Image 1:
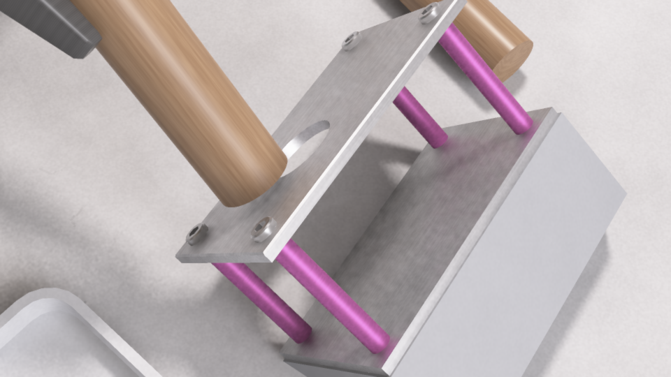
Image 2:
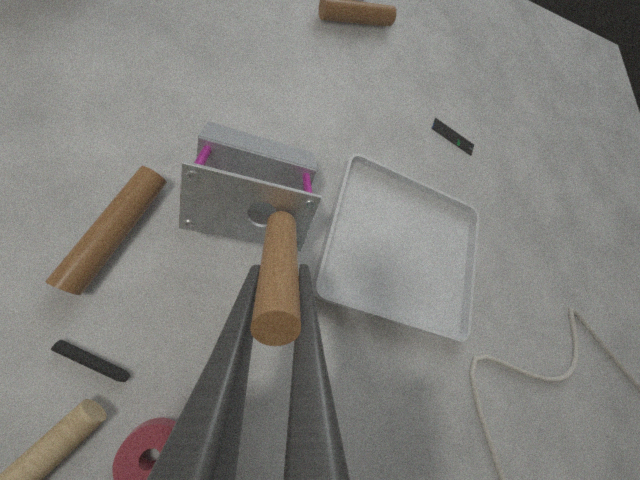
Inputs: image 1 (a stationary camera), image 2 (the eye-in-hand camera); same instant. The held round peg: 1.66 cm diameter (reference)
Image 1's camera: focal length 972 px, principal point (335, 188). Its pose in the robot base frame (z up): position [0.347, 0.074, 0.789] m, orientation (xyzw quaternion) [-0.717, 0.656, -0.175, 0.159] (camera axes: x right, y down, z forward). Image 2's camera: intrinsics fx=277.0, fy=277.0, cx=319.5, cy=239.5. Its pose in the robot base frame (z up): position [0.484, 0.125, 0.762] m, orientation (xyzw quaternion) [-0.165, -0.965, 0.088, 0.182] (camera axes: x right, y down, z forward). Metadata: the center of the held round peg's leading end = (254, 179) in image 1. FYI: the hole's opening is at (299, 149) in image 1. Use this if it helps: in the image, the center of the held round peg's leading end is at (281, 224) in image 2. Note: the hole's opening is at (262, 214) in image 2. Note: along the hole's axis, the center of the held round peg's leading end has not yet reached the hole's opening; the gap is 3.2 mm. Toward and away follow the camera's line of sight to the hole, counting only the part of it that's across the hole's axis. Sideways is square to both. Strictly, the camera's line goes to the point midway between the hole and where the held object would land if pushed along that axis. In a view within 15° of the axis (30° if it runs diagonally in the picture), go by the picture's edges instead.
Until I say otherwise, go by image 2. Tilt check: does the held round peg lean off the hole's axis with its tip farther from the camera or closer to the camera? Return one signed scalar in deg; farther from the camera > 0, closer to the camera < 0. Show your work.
If it were straight, the held round peg would be seen about 36° from end-on
It's seen about 26° from end-on
Its back end leans 36 - 26 = 10° closer to the camera, so its tip points farther from the camera
Answer: 10
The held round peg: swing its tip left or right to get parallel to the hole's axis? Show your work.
Tip at (281, 224)
50 mm back along its center line: (278, 276)
If it were straight, that would be at (280, 290)
The difference has a component of 3.2 px left
At about 2.34 px/mm, that's 3.2 / 2.34 = 1.4 mm
Its back end leans asin(1.4 / 50) = 2° that way, so its tip points right
Answer: left
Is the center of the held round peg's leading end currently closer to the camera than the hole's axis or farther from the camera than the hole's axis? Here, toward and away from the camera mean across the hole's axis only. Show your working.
Image 2: tip at (281, 224), hole at (262, 214)
Image 1: tip at (254, 179), hole at (299, 149)
Let g be the gap along the axis, d the offset away from image 2's camera, and s the offset to the right in image 2
s ≈ 11.2 mm
In image 2 it looks 4.1 mm out along the axis: 0.56 g + 0.83 d - 0.05 s = 4.1
In image 1 it looks 1.9 mm out along the axis: 0.95 g + 0.24 d - 0.18 s = 1.9
Solving: g = 3.3 mm, d = 3.4 mm
Answer: farther
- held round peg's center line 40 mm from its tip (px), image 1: (135, 26)
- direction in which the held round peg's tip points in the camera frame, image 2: [-0.10, -0.49, 0.87]
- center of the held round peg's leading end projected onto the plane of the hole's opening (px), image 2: (281, 221)
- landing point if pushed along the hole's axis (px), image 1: (264, 189)
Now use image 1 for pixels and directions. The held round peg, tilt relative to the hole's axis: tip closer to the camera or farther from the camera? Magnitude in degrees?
farther, 7°
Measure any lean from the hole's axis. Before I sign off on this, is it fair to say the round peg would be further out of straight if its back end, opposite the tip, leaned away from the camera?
No
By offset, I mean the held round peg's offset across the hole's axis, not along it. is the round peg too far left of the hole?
yes
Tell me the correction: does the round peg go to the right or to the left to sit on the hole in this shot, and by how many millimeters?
To the right, 11.2 millimeters
